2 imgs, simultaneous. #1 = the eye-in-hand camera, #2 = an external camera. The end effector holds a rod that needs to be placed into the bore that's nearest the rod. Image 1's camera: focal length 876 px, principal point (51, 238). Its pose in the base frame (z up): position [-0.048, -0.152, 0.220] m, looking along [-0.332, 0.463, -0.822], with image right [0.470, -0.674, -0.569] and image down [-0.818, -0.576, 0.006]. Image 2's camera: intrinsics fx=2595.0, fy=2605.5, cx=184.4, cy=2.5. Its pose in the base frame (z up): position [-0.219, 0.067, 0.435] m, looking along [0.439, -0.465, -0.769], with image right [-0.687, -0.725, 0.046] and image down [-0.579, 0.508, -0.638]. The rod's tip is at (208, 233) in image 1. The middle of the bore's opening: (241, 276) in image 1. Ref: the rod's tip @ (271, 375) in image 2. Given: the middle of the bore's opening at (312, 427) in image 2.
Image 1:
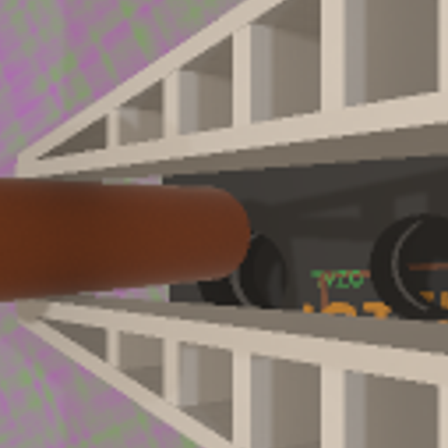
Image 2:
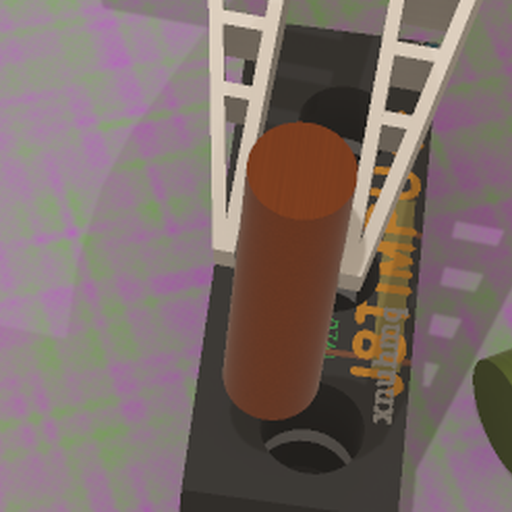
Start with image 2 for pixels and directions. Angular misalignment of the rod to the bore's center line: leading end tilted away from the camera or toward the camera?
Away
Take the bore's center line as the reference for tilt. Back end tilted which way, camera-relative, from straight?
Toward the camera.
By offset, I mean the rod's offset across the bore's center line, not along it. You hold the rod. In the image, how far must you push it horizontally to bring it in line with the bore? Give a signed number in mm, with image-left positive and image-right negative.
-7.6 mm
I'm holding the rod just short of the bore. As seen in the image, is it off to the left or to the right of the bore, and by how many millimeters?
To the left, 7.6 mm
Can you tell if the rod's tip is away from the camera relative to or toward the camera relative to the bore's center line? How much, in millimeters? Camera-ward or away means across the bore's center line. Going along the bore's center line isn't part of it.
Away, 0.2 mm
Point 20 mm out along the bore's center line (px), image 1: (191, 282)
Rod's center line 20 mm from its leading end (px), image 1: (138, 235)
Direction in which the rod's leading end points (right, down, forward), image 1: [0.66, -0.02, 0.75]
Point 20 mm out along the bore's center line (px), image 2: (323, 360)
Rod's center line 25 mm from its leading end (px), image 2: (282, 302)
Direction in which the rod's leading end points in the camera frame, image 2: [-0.04, 0.55, 0.84]
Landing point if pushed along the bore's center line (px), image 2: (265, 419)
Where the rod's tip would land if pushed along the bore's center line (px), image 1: (239, 233)
